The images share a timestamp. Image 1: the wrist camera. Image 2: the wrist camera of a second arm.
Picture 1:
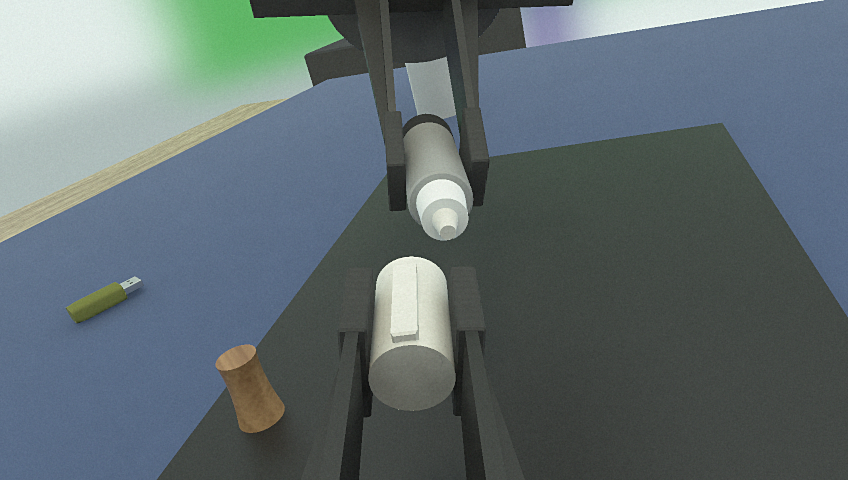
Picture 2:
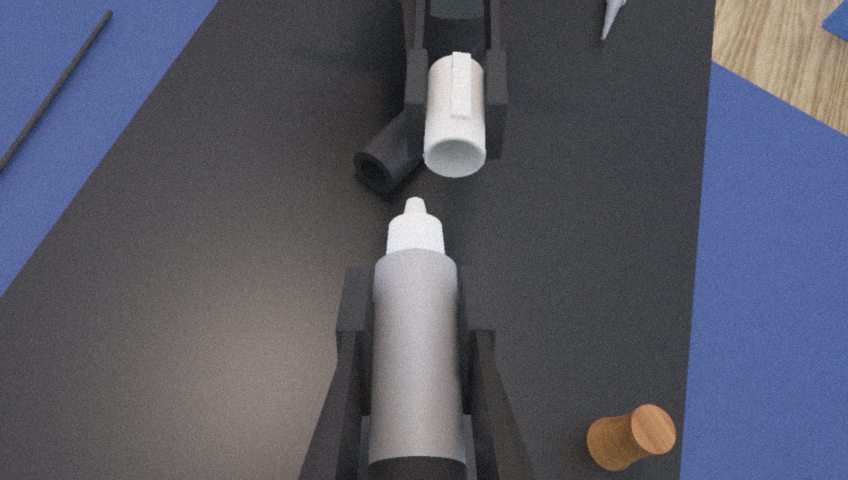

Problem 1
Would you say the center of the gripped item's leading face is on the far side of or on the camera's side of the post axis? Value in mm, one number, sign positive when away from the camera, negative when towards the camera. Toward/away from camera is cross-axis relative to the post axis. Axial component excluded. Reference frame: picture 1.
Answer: 3.2
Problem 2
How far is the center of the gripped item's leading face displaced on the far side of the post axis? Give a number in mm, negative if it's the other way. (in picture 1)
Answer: 3.2
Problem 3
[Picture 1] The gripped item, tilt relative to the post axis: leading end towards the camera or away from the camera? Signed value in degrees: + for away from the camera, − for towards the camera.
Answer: -1
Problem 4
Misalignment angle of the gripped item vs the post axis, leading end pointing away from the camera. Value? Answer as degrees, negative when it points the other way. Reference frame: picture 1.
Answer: -1
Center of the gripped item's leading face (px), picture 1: (411,286)
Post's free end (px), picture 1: (448,232)
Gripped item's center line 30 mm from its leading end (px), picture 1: (412,366)
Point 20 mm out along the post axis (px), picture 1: (456,270)
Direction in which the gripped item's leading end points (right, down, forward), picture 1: [-0.02, -0.50, 0.87]
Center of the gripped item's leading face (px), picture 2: (454,158)
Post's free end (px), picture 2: (415,202)
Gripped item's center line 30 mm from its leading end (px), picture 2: (455,85)
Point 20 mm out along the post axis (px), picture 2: (414,144)
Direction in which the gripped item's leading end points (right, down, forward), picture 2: [-0.04, 0.84, -0.55]
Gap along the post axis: 18.8 mm
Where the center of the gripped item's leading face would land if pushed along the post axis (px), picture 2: (457,212)
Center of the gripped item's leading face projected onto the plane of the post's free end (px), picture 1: (407,249)
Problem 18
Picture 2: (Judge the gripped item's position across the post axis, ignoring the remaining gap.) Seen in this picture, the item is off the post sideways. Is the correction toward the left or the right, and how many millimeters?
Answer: Toward the left, 11.2 mm
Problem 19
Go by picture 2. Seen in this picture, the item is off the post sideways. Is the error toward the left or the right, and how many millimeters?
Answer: Toward the right, 11.2 mm
